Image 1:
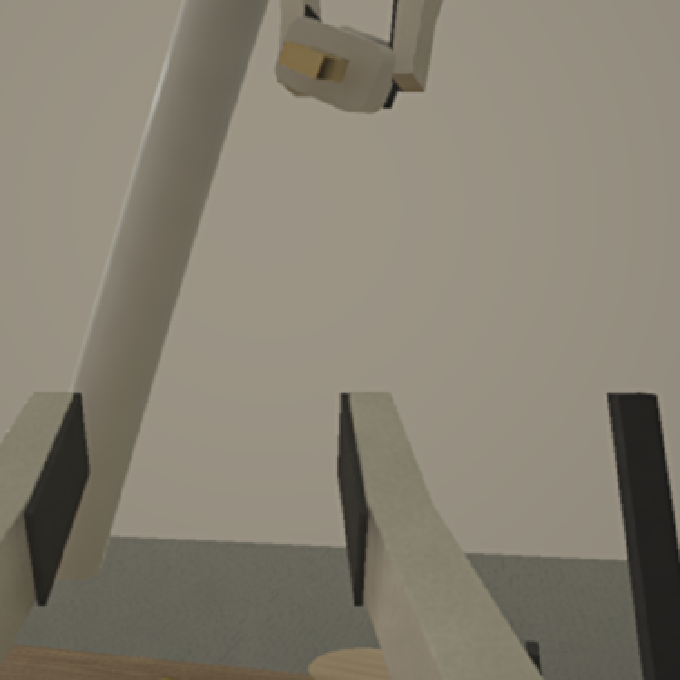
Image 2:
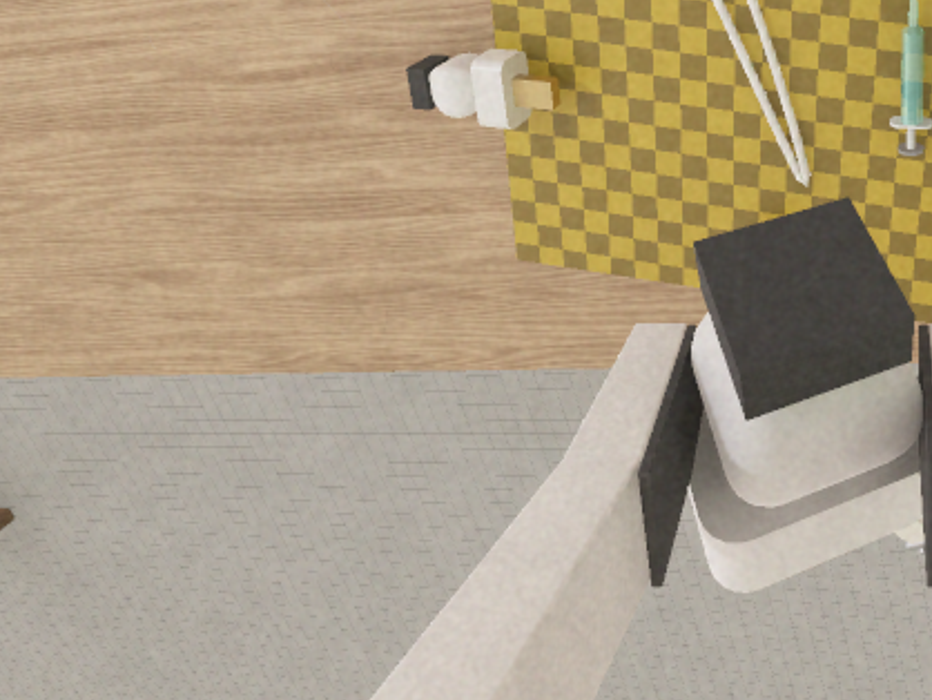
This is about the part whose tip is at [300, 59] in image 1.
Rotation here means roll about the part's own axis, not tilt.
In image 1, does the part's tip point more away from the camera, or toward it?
toward
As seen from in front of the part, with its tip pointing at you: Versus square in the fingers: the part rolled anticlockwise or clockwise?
clockwise
